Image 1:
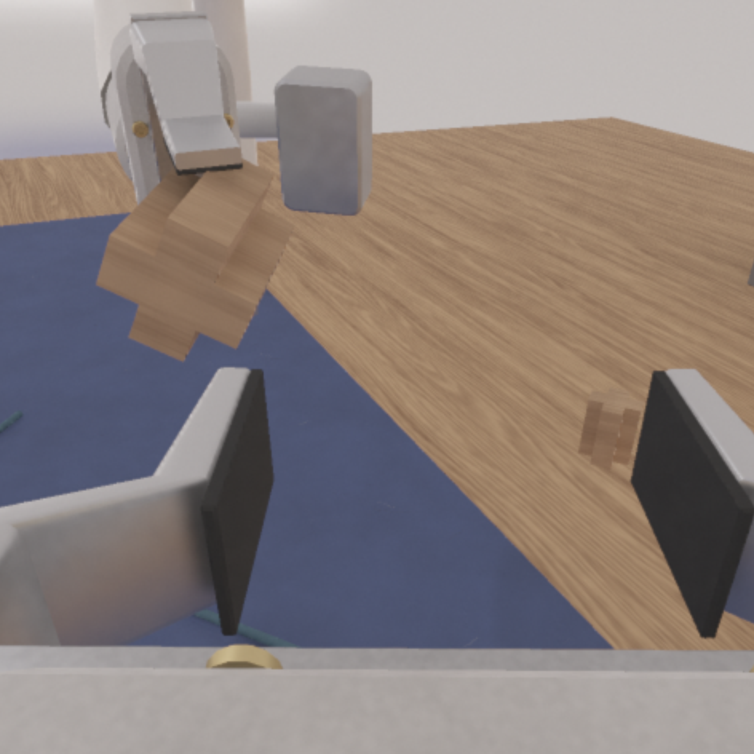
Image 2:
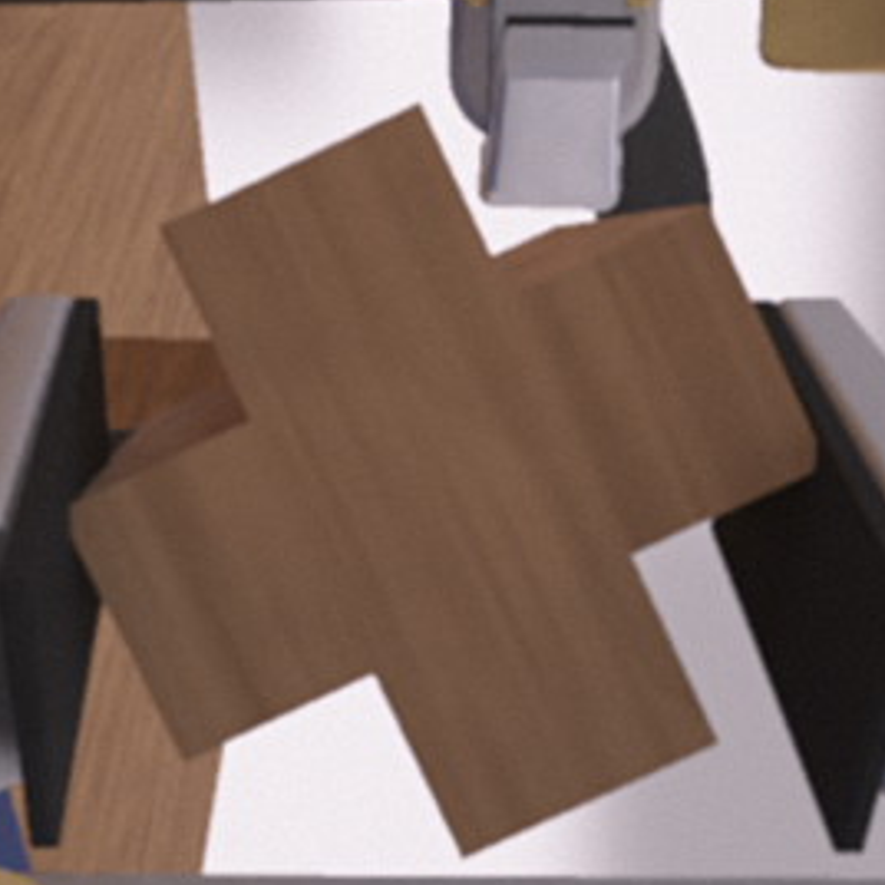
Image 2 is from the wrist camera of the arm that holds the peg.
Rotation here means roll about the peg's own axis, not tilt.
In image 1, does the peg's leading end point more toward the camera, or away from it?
toward
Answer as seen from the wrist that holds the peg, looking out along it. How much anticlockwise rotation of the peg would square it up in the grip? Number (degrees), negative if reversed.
-26
